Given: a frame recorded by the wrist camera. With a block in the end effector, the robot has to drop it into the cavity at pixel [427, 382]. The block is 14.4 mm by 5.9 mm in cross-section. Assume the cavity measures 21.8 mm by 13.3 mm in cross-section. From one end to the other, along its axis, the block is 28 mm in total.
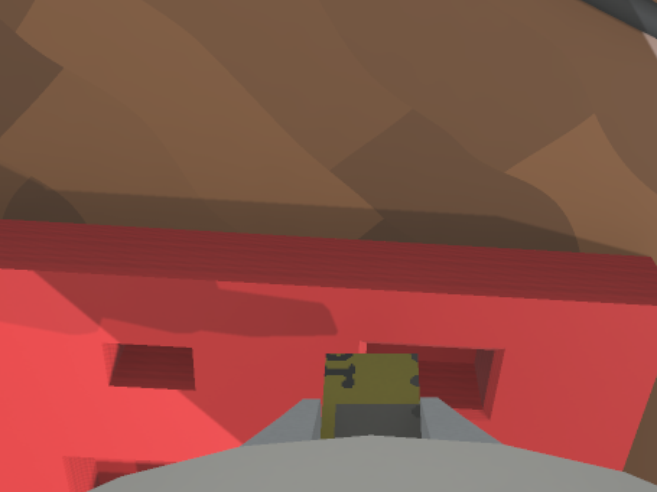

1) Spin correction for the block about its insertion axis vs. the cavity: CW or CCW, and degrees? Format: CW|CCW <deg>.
CW 4.6
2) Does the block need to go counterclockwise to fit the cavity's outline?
No
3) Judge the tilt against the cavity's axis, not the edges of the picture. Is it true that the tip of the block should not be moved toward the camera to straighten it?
Yes
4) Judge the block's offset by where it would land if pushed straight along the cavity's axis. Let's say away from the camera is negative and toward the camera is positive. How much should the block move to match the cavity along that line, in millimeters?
-10.1 mm
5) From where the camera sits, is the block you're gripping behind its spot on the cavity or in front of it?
In front
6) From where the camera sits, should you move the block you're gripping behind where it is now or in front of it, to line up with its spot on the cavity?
Behind
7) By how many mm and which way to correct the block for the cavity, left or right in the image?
9.0 mm right
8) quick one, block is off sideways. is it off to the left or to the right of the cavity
to the left
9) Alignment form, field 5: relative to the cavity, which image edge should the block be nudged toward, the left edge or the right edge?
Right edge
